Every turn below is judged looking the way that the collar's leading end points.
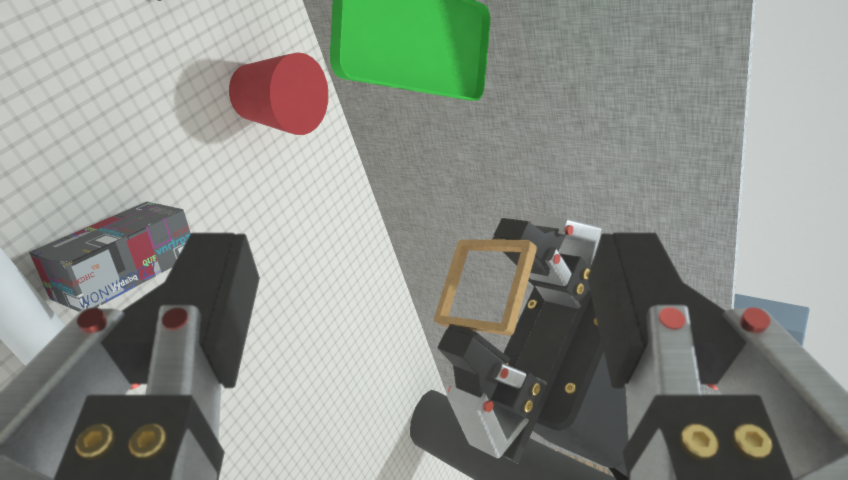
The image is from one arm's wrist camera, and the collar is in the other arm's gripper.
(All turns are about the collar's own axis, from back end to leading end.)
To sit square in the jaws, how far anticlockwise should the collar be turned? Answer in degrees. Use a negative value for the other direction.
7
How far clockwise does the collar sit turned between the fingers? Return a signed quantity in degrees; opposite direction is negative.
7
